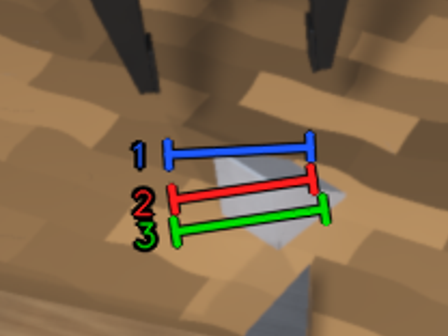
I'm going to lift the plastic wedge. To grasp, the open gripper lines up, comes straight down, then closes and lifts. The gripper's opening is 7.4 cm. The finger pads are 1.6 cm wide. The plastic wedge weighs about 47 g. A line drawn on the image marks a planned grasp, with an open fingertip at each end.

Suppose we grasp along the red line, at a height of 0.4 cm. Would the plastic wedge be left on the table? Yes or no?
Yes
